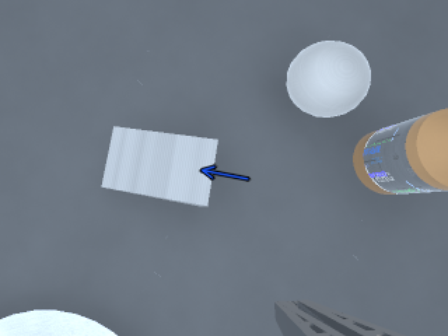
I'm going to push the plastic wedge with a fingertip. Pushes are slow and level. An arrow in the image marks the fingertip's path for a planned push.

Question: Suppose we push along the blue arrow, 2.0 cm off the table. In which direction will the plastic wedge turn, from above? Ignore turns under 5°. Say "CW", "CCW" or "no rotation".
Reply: no rotation
